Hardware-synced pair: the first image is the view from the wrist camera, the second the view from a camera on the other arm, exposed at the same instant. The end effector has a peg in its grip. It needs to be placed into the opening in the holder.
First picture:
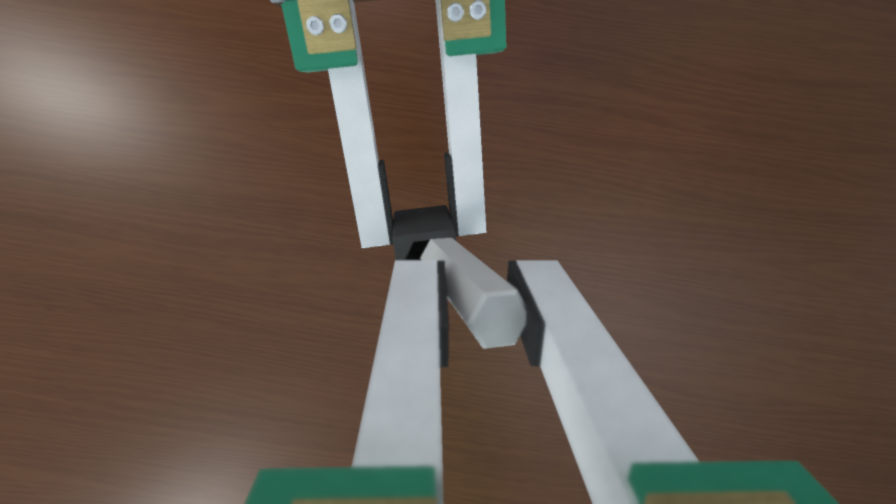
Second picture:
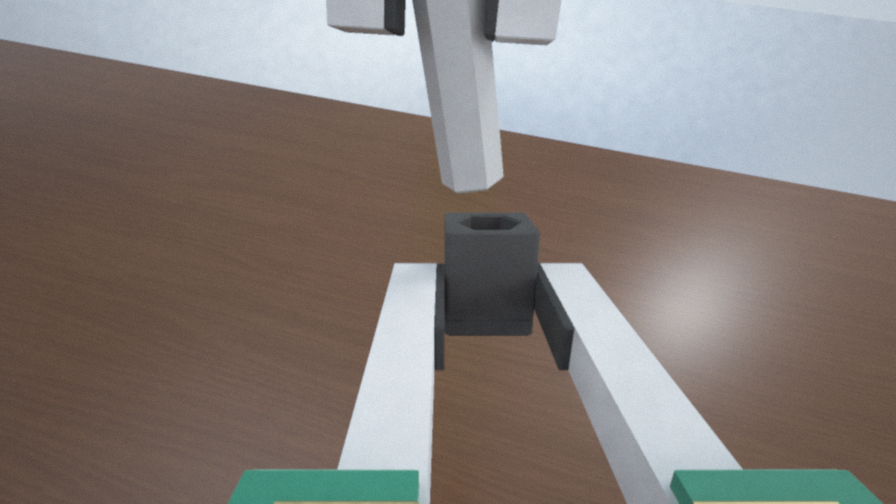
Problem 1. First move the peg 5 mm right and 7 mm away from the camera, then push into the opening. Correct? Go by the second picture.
Not yet. Swing the peg's rear end 7.8° right and 11.3° away from the camera, pivoting on its leading end. Twist it 6.6° counterclockwise, as seen from its rear end. Then make that move, and guide it straight in.
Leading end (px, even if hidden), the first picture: (441, 256)
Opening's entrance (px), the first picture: (426, 258)
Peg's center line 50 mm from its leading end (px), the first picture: (482, 300)
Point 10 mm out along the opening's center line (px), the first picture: (428, 269)
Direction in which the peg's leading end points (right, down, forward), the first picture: [-0.23, -0.23, 0.94]
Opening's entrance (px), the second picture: (488, 221)
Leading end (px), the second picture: (472, 182)
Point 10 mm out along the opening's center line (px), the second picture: (489, 187)
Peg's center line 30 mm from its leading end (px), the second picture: (457, 61)
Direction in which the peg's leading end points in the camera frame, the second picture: [0.15, 0.86, 0.49]
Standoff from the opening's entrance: 12 mm
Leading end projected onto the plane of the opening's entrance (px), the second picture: (471, 227)
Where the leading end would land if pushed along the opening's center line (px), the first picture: (438, 243)
